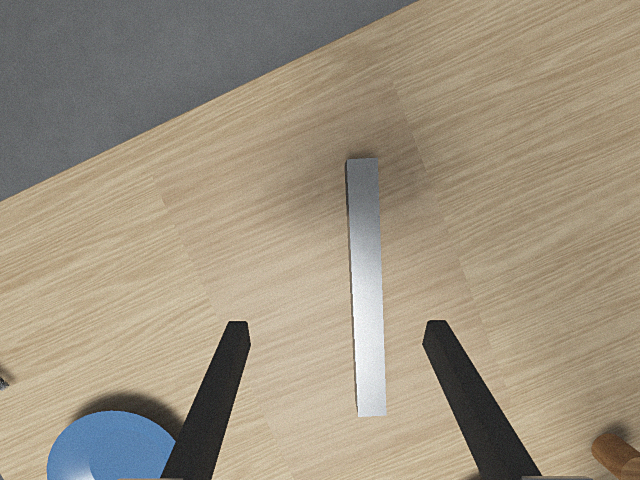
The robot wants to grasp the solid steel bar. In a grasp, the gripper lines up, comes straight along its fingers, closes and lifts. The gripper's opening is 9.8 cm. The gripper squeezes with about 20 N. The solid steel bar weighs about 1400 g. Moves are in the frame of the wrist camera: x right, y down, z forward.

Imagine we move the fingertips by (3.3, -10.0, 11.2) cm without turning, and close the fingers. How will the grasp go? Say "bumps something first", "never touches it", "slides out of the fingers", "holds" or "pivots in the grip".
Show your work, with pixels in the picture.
Open fingertips: (313, 191) and (412, 191)
Their height above the table: 1.8 cm
Way in: clear.
The fingers overlap it by 1.0 cm from their tips.
Width at the pads: 3.0 cm
Once gripped, the pads press on it head-on.
Weight: about 1400 g
Center of mass: (365, 290)
That's more twist than the pads can resist.
Answer: pivots in the grip

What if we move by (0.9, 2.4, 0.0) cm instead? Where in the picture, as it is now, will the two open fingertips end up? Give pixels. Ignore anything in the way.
(266, 374) and (439, 373)

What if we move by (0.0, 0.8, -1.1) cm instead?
(244, 355) and (431, 354)

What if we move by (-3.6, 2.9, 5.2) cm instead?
(221, 345) and (349, 345)

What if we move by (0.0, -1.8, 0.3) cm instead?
(251, 298) and (421, 297)

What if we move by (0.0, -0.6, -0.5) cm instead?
(247, 323) and (426, 322)

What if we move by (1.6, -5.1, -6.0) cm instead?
(249, 243) and (540, 242)

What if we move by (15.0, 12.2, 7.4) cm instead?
(450, 445) and (566, 444)

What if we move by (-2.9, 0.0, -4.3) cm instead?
(148, 369) and (393, 368)
